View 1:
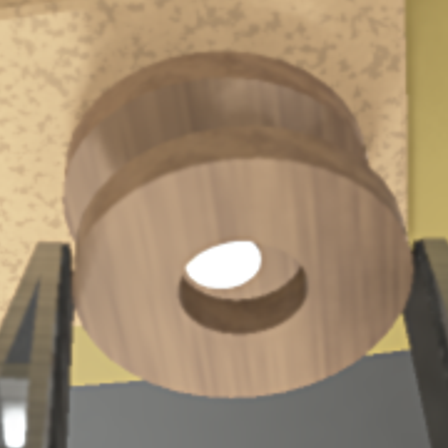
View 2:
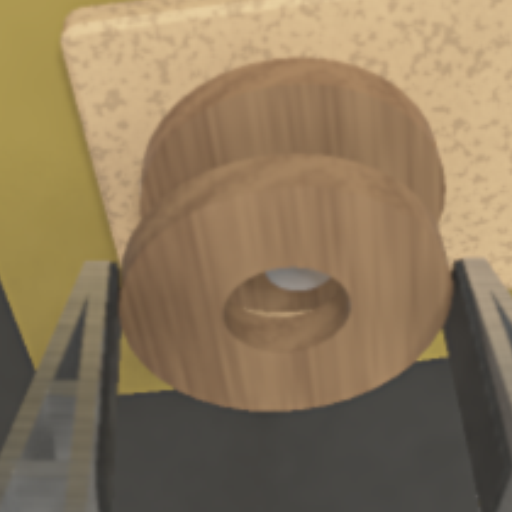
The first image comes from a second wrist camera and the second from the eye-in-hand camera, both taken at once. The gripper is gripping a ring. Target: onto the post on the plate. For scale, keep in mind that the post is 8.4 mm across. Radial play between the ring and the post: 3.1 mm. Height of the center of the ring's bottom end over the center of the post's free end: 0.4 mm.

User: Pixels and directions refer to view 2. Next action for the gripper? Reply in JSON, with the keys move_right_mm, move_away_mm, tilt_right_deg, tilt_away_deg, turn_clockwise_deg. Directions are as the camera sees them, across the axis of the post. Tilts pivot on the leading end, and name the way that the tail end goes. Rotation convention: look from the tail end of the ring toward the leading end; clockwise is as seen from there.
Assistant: {"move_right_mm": 2.1, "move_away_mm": -1.0, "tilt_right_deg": 0, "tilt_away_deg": -1, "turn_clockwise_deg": 0}
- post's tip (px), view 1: x=222, y=261
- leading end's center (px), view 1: x=240, y=255
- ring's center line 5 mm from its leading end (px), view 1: x=243, y=286
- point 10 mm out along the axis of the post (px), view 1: x=227, y=325
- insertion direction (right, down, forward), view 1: [0.00, -0.57, 0.82]
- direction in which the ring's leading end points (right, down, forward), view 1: [0.01, -0.56, 0.83]
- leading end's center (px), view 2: x=283, y=275
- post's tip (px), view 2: x=300, y=265
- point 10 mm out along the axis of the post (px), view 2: x=308, y=329
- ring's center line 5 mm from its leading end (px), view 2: x=286, y=307
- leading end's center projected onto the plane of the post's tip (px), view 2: x=283, y=273
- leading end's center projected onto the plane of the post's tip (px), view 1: x=240, y=253
